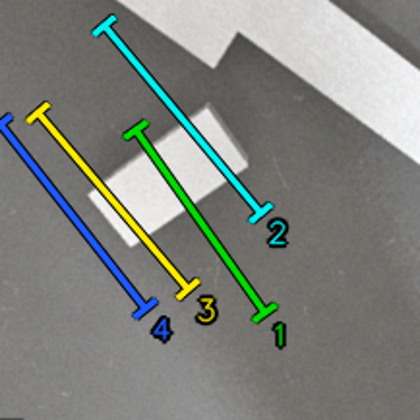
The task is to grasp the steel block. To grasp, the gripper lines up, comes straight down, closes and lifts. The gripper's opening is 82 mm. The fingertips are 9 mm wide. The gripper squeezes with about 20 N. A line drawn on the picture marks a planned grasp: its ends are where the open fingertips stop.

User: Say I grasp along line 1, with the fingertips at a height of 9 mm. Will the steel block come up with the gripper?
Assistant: Yes
